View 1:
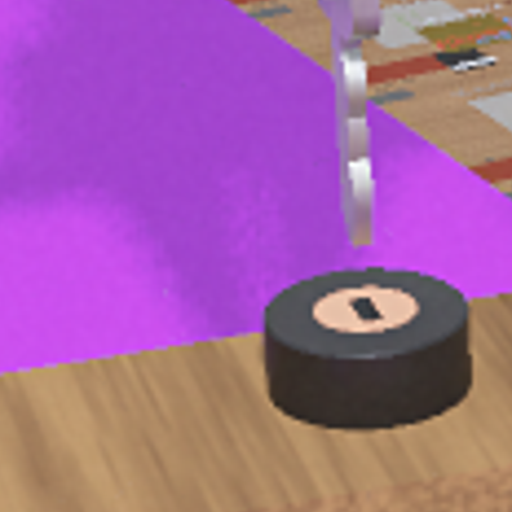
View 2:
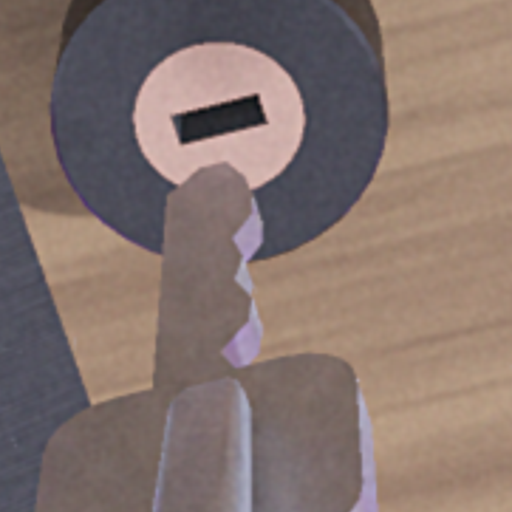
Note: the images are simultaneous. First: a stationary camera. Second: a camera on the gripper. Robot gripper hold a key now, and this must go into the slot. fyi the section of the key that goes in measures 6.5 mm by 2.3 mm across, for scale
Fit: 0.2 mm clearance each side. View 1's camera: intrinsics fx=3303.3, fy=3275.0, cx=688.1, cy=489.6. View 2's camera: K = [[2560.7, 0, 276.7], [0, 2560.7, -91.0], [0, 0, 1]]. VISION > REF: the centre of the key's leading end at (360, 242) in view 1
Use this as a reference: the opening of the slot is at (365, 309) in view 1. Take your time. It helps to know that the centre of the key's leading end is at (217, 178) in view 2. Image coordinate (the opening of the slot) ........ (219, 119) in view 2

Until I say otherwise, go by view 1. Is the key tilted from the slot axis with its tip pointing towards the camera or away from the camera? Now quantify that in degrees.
0 deg
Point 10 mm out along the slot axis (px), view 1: (361, 234)
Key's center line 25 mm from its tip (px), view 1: (348, 47)
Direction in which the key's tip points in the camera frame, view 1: [0.01, 0.88, 0.48]
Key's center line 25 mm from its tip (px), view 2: (209, 370)
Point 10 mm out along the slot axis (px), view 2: (216, 183)
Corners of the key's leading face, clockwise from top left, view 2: (199, 167), (225, 160), (235, 189), (208, 195)
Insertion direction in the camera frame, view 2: [0.00, -0.37, 0.93]
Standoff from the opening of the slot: 0.009 m
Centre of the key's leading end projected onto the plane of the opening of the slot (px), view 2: (219, 120)
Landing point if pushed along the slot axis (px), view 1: (364, 309)
